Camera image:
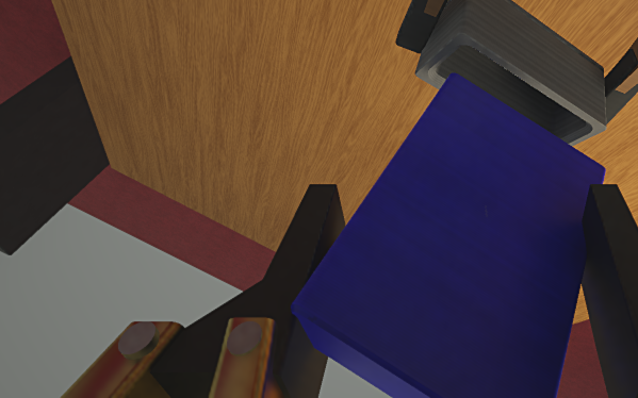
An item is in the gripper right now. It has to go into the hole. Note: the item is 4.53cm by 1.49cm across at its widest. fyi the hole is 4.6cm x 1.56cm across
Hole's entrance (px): (512, 102)
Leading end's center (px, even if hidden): (517, 133)
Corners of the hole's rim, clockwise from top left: (430, 75), (463, 47), (589, 128), (551, 147)
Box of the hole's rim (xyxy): [430, 47, 589, 147]
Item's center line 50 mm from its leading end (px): (434, 323)
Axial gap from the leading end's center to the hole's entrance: 13.1 mm
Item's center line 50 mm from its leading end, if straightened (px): (494, 354)
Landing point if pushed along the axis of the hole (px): (521, 94)
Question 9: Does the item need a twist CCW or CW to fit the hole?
It needs a 15° twist CW.
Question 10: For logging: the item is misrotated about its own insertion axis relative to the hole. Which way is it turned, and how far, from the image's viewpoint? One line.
counterclockwise 15 degrees
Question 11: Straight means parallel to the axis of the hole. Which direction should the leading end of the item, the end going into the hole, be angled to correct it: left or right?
left
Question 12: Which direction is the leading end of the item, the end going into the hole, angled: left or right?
right
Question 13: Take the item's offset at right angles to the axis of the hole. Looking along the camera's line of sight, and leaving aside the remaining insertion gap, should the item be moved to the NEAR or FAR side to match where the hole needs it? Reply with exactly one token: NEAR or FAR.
FAR
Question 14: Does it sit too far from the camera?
No.
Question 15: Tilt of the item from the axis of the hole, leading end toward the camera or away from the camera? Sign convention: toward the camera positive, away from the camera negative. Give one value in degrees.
-9
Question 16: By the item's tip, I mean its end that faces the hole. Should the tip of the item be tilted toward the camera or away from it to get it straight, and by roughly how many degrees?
Toward the camera, 9°
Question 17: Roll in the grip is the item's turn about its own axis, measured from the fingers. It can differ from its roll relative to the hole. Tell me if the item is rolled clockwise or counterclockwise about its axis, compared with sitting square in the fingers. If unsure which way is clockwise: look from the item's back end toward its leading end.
Clockwise
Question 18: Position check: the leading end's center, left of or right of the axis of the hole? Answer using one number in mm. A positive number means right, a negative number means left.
2.3
